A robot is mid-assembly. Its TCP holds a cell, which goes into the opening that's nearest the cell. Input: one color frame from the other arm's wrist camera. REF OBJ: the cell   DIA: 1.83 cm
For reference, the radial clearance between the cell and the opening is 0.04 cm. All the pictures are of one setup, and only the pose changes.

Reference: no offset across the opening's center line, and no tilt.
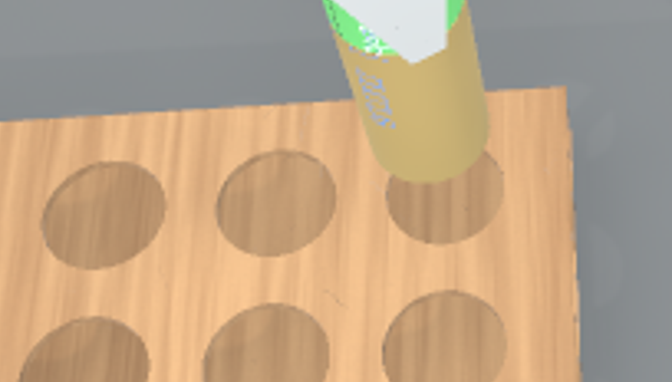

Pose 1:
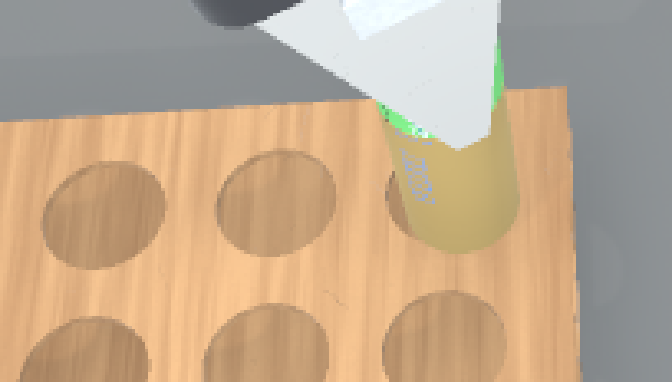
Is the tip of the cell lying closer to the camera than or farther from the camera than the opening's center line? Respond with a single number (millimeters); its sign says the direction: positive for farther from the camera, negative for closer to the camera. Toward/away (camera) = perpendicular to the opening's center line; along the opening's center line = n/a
-4.0
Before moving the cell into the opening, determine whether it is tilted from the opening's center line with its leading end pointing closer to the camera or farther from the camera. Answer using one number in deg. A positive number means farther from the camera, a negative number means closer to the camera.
-1
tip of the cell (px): [463, 202]

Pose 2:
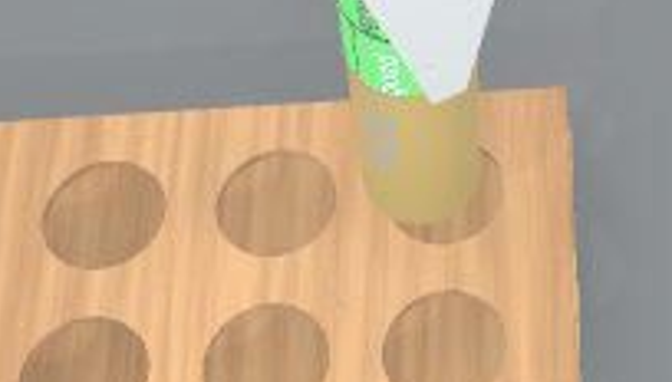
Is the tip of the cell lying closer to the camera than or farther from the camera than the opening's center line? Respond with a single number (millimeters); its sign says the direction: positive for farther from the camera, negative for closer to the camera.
-0.6
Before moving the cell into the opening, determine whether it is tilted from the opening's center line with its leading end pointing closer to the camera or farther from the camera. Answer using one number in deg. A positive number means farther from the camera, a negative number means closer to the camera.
-1
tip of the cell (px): [421, 173]

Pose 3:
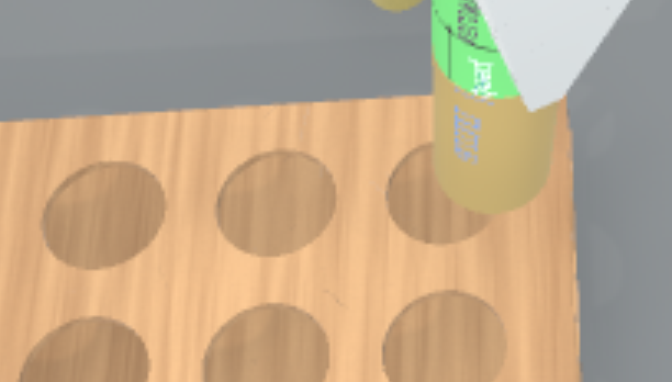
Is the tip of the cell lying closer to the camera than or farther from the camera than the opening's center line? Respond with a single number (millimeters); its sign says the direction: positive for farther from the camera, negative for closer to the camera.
-2.9
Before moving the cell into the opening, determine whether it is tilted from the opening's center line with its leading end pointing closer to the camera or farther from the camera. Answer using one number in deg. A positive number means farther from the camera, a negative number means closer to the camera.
2
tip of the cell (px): [492, 161]
